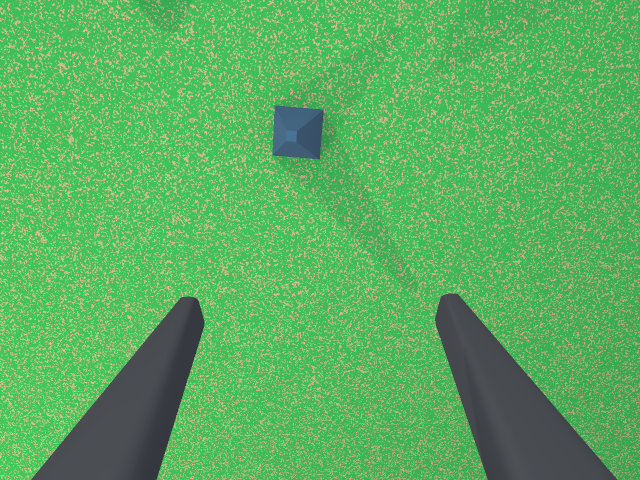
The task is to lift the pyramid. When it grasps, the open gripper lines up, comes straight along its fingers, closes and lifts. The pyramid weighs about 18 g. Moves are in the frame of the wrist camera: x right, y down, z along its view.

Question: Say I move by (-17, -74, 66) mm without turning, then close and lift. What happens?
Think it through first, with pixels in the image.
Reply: Open fingertips: (207, 152) and (369, 150)
Their height above the table: 30 mm
Way in: clear.
The fingers overlap it by 13 mm from their tips.
Width at the pads: 16 mm
Once gripped, the pads press on it about 15° from head-on.
Weight: about 18 g
Center of mass: (296, 133)
The pads can hold that.
Answer: It's held firmly, and lifts cleanly.
